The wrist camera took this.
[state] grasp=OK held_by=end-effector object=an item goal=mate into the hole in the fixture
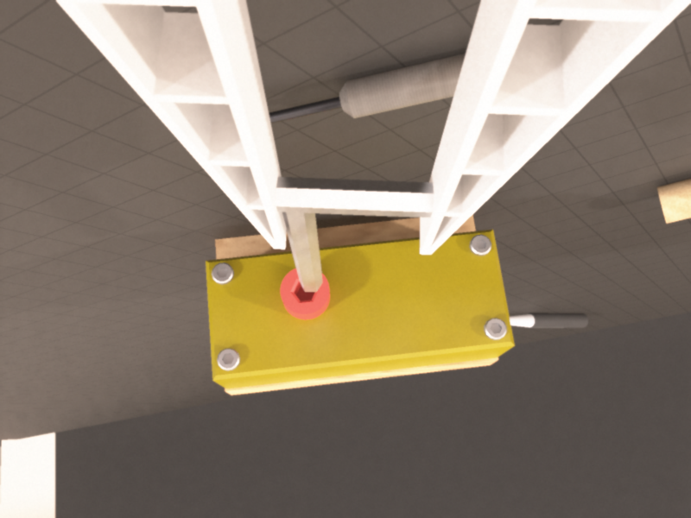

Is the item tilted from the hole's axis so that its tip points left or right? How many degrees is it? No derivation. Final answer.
0°

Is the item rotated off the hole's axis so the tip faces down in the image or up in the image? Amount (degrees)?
Up, 1°

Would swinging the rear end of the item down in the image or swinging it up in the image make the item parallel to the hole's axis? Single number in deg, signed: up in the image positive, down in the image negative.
1

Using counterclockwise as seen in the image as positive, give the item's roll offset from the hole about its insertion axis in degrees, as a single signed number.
-9

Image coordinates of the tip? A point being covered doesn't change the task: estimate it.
[311, 282]

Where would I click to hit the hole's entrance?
[304, 290]

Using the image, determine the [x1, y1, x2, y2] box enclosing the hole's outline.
[293, 280, 315, 300]

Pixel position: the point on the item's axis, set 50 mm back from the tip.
[301, 230]

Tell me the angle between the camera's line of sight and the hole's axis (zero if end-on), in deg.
14°

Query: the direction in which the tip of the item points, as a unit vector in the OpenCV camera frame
[-0.01, 0.26, 0.97]

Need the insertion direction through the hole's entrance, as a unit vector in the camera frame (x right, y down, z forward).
[0.00, 0.28, 0.96]

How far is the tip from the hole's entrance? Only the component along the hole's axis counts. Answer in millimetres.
Unclear when looking along the axis: probably 1 to 23 mm. A look from the side would help.

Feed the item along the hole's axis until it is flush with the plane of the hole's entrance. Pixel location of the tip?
[312, 290]

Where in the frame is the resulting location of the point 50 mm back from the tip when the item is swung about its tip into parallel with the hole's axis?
[301, 225]
